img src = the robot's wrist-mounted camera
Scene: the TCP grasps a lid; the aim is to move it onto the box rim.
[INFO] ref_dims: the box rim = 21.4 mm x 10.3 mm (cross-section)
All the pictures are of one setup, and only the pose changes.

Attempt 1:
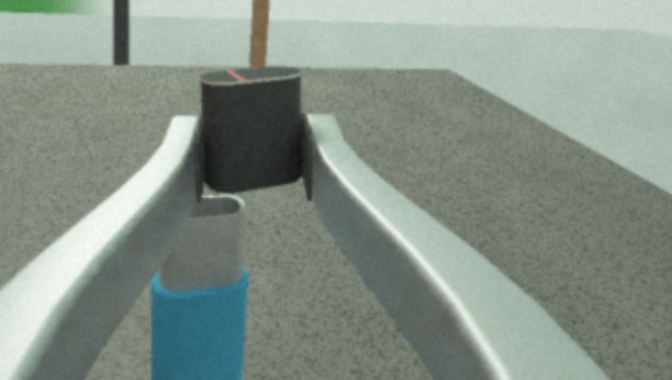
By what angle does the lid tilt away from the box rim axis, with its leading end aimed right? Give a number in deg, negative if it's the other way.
5
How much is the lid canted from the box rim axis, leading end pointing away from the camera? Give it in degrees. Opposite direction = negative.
-4
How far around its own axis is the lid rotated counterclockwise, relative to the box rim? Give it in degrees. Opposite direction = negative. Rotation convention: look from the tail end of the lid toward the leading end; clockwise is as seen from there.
3
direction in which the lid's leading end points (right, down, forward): [0.03, 0.98, 0.19]

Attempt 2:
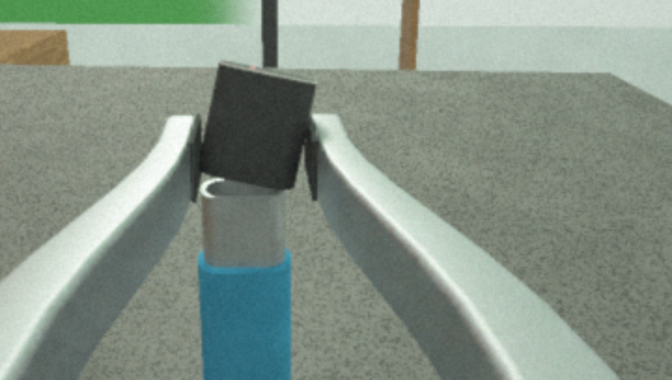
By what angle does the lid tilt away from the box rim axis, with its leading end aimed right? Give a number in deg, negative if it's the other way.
-13
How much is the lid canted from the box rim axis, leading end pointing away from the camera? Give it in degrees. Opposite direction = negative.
-12
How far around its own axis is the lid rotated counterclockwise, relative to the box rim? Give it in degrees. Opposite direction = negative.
0
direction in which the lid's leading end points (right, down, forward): [-0.21, 0.98, 0.05]

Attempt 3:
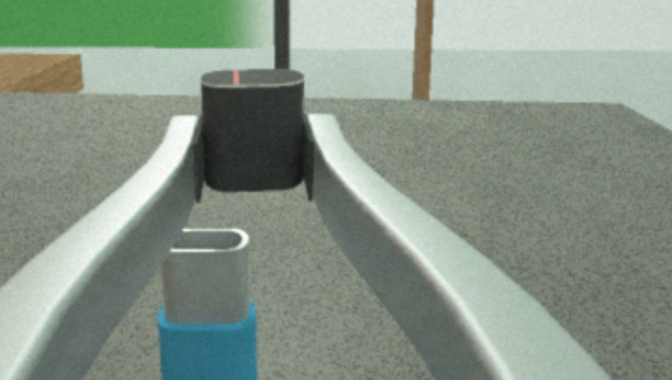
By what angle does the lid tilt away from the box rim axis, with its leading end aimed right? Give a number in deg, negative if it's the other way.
0
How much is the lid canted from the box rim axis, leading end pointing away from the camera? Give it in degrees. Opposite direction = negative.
2
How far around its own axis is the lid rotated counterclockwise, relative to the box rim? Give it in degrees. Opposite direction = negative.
4
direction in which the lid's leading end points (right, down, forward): [0.02, 0.97, 0.26]

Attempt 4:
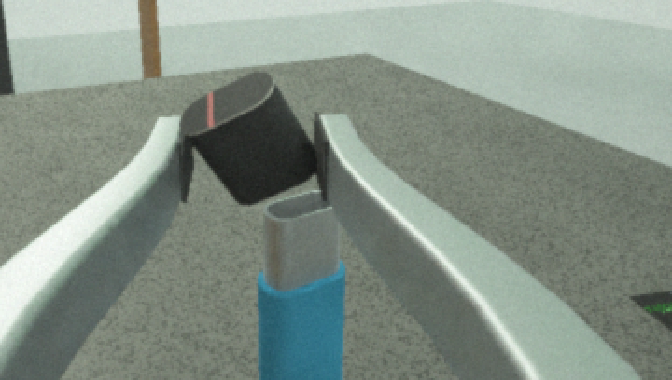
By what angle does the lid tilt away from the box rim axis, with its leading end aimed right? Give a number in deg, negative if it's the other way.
25
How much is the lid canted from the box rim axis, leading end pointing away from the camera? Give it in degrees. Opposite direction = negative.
21
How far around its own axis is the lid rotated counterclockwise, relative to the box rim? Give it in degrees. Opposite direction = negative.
-28
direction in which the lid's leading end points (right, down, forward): [0.46, 0.74, 0.50]
